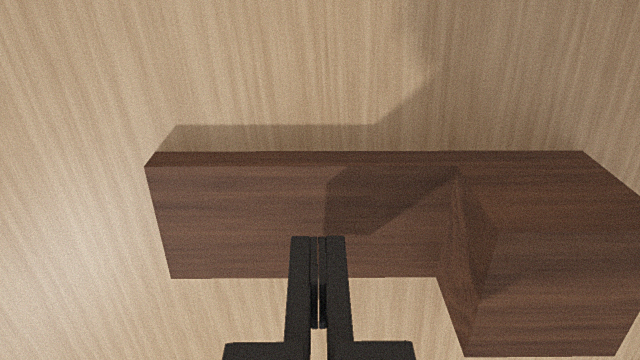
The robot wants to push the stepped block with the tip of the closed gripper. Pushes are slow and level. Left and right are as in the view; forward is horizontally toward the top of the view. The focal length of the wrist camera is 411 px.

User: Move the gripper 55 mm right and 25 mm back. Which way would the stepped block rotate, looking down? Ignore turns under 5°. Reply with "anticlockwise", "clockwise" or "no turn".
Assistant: anticlockwise

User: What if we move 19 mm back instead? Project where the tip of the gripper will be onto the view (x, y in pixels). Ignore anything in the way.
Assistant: [318, 303]

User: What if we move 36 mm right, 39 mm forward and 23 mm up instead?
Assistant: [495, 187]
